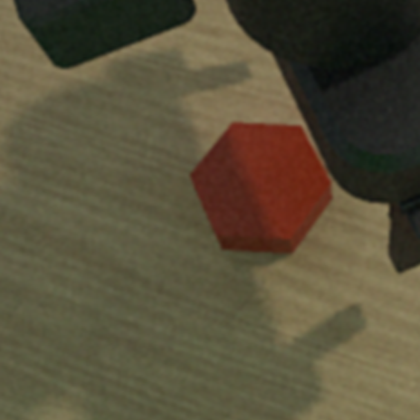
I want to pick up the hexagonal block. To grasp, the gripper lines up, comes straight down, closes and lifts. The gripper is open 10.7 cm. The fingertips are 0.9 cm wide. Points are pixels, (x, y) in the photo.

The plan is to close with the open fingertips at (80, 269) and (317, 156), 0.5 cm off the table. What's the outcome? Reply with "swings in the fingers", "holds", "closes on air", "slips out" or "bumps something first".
holds
